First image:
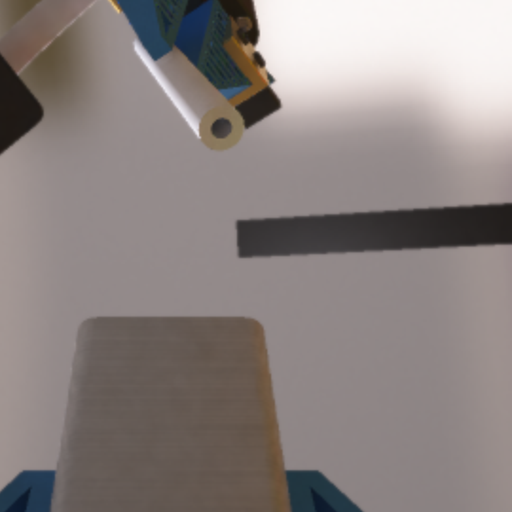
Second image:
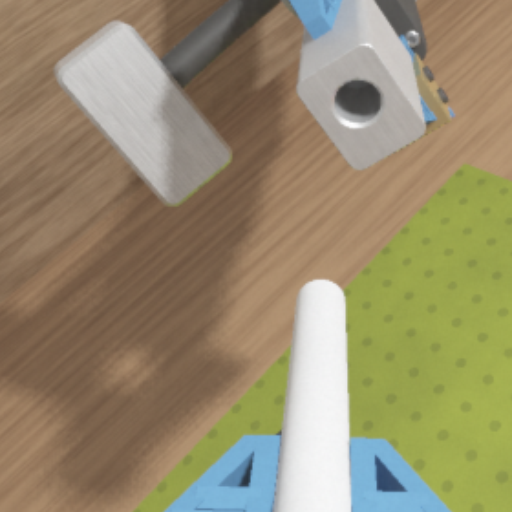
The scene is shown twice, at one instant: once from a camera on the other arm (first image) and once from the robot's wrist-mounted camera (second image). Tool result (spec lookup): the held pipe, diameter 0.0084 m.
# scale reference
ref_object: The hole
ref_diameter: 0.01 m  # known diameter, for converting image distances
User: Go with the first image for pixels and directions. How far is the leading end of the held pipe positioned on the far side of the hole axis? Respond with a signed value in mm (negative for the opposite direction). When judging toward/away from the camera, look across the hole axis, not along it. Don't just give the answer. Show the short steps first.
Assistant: The first image: tip at (221, 128), hole at (158, 372)
The second image: tip at (320, 302), hole at (357, 103)
Let g be the gap along the axis, d the offset away from the first image's camera, and s the offset to the right in the first image
s ≈ 11.5 mm
In the first image it looks 41.8 mm out along the axis: 0.67 g - 0.74 d + 0.05 s = 41.8
In the second image it looks -7.9 mm across the axis (right is positive): 0.89 d + 0.46 s = -7.9
Solving: g = 45.2 mm, d = -14.8 mm
Answer: -14.8
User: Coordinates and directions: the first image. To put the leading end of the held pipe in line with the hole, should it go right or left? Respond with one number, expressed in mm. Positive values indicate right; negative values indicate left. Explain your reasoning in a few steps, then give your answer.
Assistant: Tip at (221, 128), hole at (158, 372)
Gap along the axis ≈ 45.0 mm
Pushed straight in, it lands at (240, 280)
Its miss has a component of 85.8 px right
Scale that way ≈ 7.48 px/mm
Offset = 85.8 / 7.48 = 11.5 mm
Answer: -11.5
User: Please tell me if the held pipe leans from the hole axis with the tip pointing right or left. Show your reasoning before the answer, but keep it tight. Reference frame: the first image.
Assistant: Tip at (221, 128)
50 mm back along its center line: (167, 63)
If it were straight, that would be at (209, 33)
The difference has a component of 43.8 px left
At about 4.33 px/mm, that's 43.8 / 4.33 = 10.1 mm
Its tail end leans asin(10.1 / 50) = 12° that way, so its tip points right
Answer: right
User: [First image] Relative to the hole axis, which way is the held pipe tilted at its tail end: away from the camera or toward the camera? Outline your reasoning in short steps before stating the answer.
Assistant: Tip at (221, 128)
50 mm back along its center line: (167, 63)
If it were straight, that would be at (209, 33)
The difference has a component of 26.2 px away from the camera
At about 4.07 px/mm, that's 26.2 / 4.07 = 6.4 mm
Its tail end leans asin(6.4 / 50) = 7° that way, so its tip points toward the camera
Answer: away
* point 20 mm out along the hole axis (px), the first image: (159, 284)
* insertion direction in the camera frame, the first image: [0.00, 0.44, -0.90]
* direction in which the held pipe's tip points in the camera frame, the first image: [0.20, 0.31, -0.93]
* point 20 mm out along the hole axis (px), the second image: (359, 146)
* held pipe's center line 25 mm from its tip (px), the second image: (317, 374)
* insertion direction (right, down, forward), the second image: [-0.01, -0.45, 0.89]
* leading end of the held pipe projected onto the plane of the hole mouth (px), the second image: (325, 175)
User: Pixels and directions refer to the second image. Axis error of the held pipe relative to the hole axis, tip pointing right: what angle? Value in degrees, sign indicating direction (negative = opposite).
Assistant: 0
